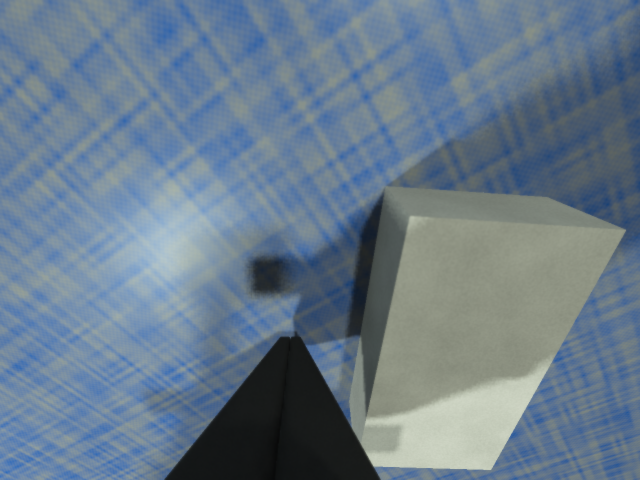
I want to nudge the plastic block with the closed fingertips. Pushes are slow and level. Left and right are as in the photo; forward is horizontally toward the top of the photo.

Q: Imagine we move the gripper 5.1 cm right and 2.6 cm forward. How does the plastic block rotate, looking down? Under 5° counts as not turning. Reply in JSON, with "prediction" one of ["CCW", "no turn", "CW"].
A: {"prediction": "CW"}

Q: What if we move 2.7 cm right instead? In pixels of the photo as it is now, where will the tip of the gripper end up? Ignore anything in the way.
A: [354, 349]

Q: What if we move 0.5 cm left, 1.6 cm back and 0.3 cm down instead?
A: [281, 371]

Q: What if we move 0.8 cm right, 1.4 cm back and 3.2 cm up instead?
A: [308, 448]
